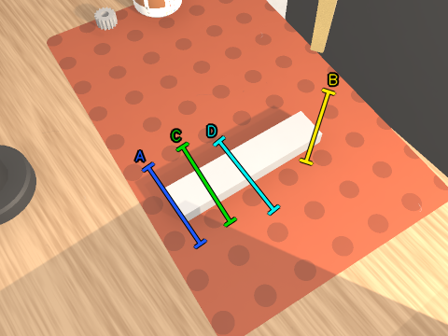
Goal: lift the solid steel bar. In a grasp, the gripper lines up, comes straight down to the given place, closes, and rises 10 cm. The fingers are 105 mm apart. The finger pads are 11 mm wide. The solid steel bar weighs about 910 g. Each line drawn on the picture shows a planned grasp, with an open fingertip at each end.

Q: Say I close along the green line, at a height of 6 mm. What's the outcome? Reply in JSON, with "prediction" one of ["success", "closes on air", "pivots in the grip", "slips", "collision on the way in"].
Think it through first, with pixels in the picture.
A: Open fingertips: (182, 146) and (230, 222)
Way in: clear.
The fingers overlap it by 11 mm from their tips.
Width at the pads: 37 mm
Once gripped, the pads press on it head-on.
Weight: about 910 g
Center of mass: (245, 164), 49 mm horizontally from the middle of where it's gripped
That's more twist than the pads can resist.
Answer: {"prediction": "pivots in the grip"}
